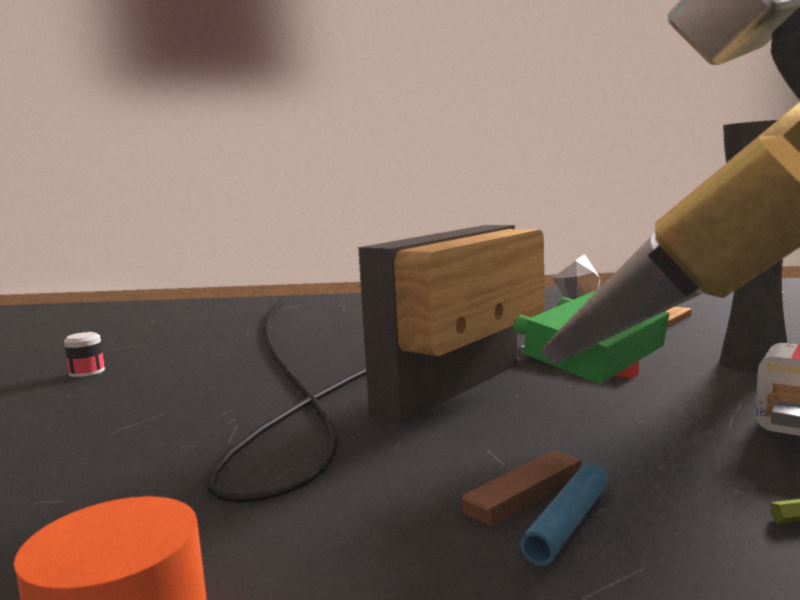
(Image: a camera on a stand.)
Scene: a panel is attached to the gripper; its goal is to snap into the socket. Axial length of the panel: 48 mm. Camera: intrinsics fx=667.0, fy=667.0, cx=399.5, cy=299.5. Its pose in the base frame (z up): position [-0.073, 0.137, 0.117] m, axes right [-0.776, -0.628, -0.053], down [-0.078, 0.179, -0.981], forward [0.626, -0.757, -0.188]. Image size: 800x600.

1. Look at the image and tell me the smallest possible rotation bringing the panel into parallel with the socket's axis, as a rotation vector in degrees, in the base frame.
[0, 10, 6]

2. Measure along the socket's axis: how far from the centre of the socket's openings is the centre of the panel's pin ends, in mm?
32 mm

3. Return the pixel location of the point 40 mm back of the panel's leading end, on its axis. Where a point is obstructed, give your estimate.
[620, 340]

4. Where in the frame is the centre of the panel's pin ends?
[540, 313]

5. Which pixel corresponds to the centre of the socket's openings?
[480, 318]

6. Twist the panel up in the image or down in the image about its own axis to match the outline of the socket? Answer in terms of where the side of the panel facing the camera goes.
Up

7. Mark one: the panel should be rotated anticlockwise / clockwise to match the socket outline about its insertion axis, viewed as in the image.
clockwise

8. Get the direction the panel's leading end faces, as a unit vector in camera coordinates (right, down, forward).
[-0.70, -0.27, 0.66]

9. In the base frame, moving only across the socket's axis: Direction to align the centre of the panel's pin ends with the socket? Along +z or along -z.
-z

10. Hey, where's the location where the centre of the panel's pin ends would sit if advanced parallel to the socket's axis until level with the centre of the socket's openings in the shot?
[480, 307]

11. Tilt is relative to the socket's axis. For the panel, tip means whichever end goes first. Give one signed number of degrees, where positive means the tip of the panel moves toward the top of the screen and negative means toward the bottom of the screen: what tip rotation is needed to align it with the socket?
-12

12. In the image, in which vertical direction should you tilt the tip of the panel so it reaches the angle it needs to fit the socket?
Down

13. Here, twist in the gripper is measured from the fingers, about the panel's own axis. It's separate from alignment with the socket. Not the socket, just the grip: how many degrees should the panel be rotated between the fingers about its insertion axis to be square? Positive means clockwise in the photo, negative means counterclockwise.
-6°

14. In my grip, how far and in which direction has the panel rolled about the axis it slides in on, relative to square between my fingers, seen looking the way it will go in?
6° clockwise

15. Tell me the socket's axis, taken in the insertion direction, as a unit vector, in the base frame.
[1.00, 0.00, 0.00]

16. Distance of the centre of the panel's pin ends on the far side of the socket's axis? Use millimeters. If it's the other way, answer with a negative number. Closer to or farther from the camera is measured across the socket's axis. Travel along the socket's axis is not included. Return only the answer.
-1

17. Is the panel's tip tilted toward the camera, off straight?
No.
